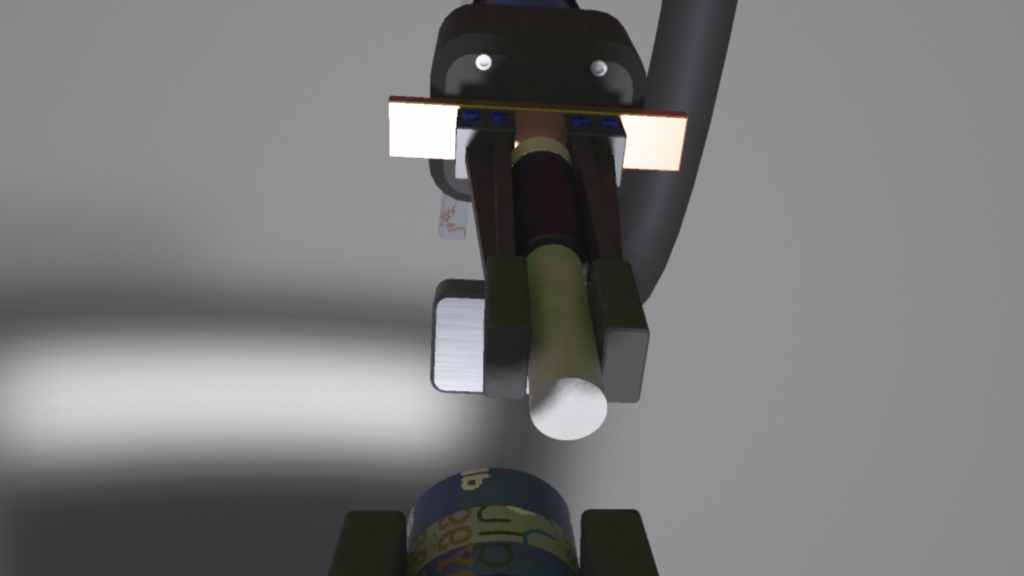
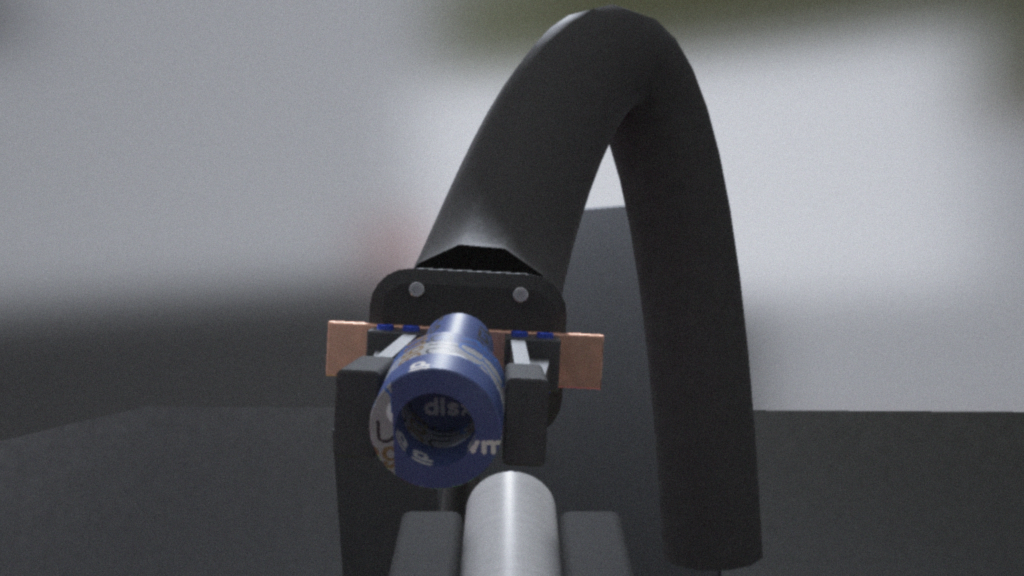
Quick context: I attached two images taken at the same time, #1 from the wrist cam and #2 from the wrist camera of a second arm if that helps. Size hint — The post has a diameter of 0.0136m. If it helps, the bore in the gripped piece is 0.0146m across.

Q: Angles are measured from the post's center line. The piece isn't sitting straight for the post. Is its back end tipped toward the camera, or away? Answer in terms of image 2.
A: Toward

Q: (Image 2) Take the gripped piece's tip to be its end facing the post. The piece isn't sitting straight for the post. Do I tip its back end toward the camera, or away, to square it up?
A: Away

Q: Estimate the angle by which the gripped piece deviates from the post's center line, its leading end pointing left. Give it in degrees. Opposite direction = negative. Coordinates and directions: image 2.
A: 2.3

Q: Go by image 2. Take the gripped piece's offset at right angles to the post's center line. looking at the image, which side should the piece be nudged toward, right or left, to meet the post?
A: right
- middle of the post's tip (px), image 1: (568, 409)
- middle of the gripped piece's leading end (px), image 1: (489, 528)
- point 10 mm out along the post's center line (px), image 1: (573, 446)
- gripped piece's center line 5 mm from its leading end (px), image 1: (491, 553)
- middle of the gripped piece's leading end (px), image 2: (435, 430)
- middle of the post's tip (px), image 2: (511, 512)
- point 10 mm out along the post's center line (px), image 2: (511, 481)
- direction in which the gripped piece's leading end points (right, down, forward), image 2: [-0.04, 0.30, -0.95]
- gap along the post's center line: 29 mm
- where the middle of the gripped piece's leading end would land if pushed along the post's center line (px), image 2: (419, 510)
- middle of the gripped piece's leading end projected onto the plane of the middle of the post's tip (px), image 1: (490, 408)

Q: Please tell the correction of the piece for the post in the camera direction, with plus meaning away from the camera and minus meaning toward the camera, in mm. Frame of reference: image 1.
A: +1 mm
